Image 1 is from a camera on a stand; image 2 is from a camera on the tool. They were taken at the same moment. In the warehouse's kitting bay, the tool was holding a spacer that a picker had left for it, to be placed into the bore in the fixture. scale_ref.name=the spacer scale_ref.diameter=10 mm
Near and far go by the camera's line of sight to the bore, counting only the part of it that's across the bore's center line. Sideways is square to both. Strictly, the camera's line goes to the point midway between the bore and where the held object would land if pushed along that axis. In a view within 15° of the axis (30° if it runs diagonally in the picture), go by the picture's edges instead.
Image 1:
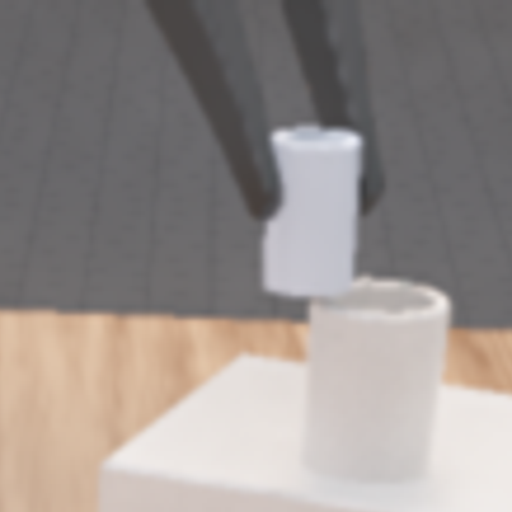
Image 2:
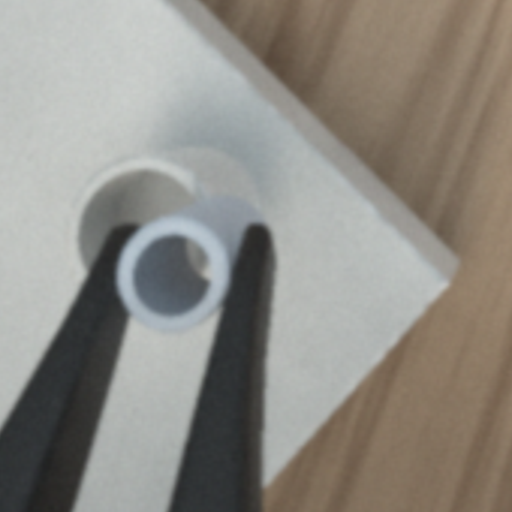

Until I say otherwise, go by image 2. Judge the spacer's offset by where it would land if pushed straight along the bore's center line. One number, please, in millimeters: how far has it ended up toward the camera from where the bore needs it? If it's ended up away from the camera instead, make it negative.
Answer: +8.2 mm

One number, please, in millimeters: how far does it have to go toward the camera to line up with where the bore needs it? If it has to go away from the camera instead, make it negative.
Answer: -8.2 mm
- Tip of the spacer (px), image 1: (307, 286)
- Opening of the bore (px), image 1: (380, 298)
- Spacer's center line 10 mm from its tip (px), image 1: (312, 197)
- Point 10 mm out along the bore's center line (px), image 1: (389, 211)
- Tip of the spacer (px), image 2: (221, 244)
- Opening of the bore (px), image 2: (139, 233)
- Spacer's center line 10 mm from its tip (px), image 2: (193, 262)
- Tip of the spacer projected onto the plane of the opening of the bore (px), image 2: (225, 243)
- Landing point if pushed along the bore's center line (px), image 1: (306, 300)

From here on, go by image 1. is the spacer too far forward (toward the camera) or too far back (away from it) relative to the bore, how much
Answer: too far forward, 3.3 mm

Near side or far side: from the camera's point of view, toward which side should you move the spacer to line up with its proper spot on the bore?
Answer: Far side
